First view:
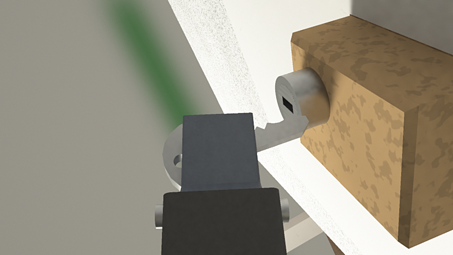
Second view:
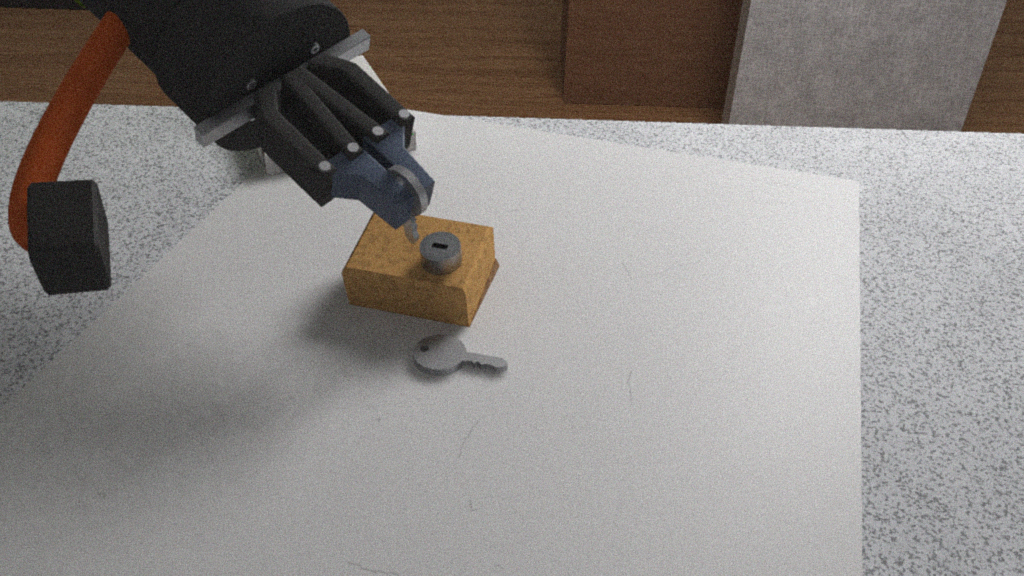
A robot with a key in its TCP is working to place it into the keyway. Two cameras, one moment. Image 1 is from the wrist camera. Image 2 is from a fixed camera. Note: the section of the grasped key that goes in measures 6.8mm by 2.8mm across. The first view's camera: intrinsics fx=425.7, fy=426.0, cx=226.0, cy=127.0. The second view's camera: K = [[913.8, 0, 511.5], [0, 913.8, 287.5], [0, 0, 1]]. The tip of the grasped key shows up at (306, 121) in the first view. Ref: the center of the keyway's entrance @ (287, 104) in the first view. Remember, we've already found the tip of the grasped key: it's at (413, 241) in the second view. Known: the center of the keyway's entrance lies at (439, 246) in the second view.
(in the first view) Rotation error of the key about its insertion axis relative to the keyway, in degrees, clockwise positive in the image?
+26.6
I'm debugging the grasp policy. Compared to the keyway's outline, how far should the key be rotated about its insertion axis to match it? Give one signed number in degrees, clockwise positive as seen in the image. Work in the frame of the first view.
-26.6°
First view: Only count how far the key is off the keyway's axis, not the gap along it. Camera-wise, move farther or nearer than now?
Farther
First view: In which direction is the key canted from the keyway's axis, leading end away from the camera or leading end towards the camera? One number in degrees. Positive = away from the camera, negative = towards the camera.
0.0
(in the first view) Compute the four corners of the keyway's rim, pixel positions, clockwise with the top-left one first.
(282, 95), (292, 105), (293, 114), (283, 104)
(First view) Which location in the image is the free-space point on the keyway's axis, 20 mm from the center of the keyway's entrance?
(226, 125)
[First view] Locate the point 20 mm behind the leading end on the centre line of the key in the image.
(240, 144)
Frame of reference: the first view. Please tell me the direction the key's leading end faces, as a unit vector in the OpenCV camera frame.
[0.93, -0.31, 0.20]
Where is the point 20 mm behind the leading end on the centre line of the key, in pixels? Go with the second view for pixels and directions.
(408, 208)
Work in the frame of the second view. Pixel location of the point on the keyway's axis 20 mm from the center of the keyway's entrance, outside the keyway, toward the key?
(435, 212)
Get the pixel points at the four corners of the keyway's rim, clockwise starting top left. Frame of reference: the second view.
(433, 242), (448, 244), (446, 249), (431, 247)
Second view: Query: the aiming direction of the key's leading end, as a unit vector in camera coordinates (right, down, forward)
[0.03, 0.67, 0.74]
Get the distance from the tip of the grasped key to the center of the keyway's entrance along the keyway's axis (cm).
0.0
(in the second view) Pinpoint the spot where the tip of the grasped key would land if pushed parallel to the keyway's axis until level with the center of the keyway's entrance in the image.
(413, 241)
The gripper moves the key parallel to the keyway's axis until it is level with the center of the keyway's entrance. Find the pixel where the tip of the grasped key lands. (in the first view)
(306, 121)
